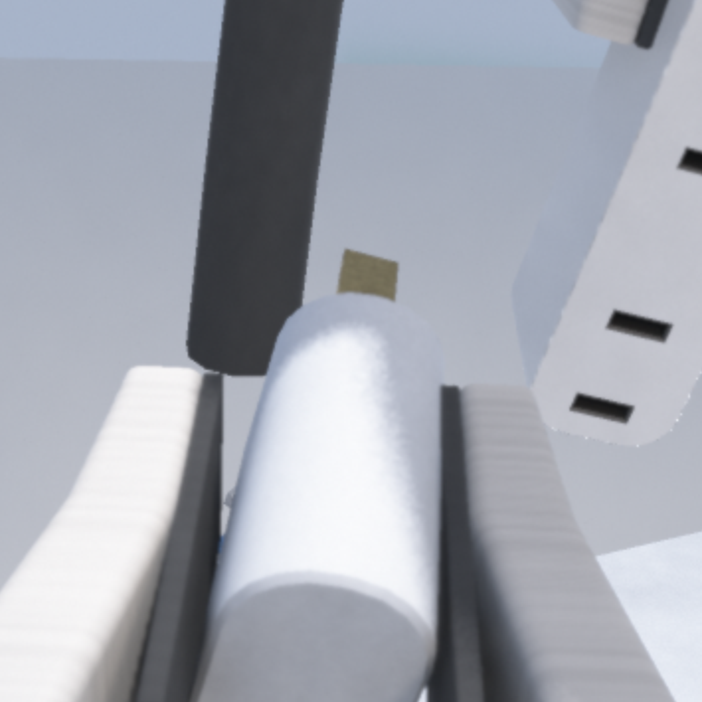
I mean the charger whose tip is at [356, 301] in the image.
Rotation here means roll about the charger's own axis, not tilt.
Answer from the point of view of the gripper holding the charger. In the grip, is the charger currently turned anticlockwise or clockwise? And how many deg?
12° clockwise
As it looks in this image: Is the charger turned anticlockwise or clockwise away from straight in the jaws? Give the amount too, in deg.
12° clockwise
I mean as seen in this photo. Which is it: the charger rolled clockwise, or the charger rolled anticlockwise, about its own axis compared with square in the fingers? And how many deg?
12° clockwise
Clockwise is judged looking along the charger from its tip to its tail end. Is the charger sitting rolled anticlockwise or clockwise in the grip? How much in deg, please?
12° anticlockwise
